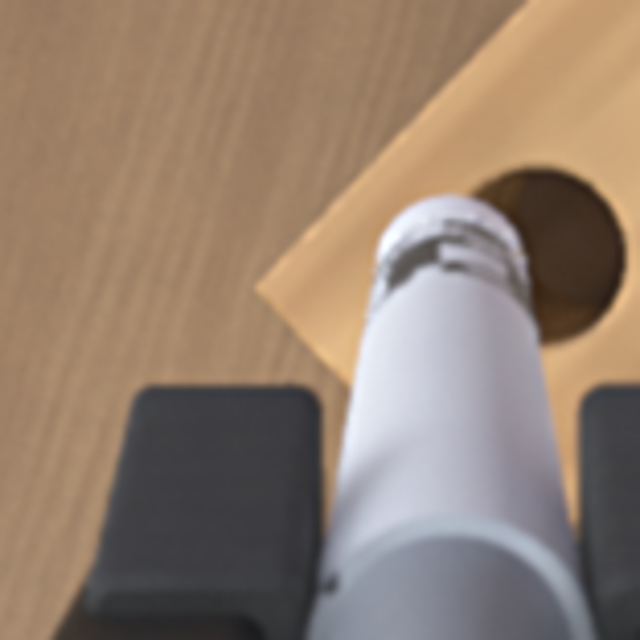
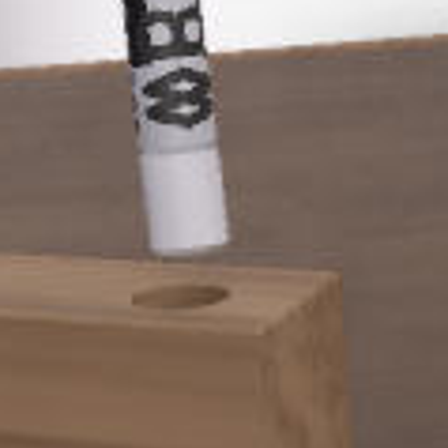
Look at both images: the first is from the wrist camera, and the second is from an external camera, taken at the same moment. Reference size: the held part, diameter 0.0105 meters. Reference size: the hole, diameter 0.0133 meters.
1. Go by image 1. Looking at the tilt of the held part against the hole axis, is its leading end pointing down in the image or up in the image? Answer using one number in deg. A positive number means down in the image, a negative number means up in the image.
-1
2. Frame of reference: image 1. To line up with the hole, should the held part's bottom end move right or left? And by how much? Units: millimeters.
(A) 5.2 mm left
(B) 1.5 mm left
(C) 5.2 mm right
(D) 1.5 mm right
C
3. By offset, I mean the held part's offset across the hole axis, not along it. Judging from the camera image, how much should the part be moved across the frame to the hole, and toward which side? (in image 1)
5.2 mm toward the right
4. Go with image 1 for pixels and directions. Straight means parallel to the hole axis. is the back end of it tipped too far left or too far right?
right
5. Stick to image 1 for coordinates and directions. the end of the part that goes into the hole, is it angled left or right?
left
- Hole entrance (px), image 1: (538, 257)
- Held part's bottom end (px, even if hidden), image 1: (450, 268)
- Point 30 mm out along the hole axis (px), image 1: (463, 301)
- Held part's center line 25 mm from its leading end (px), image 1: (450, 314)
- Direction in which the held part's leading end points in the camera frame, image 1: [0.02, -0.18, 0.98]
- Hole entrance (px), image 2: (179, 295)
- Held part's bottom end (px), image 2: (190, 252)
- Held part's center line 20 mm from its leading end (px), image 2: (173, 104)
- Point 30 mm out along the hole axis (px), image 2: (164, 80)
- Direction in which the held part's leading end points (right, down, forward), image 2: [0.12, 0.99, 0.01]
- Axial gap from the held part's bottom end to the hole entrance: 7.2 mm
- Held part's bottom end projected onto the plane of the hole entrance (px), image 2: (194, 304)
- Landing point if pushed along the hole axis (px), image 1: (468, 258)
